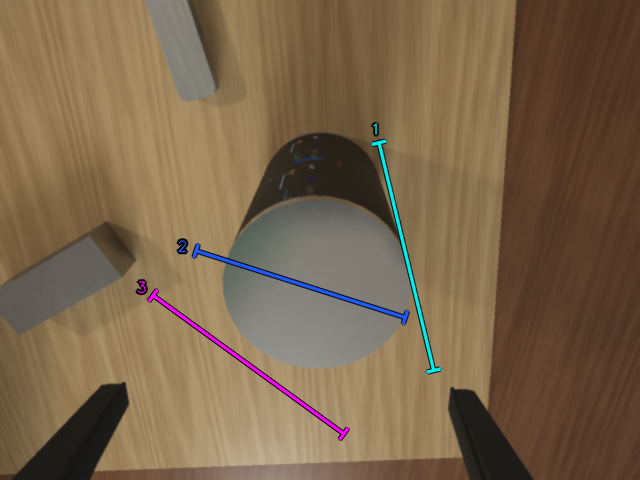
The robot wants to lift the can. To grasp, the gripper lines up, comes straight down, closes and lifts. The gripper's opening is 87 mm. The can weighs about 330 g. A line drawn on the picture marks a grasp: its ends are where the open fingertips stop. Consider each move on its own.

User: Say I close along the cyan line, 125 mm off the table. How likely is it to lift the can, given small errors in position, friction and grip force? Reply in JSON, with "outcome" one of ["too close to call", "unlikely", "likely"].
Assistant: {"outcome": "unlikely"}

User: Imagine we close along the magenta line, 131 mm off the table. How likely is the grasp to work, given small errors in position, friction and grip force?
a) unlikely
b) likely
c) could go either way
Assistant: a
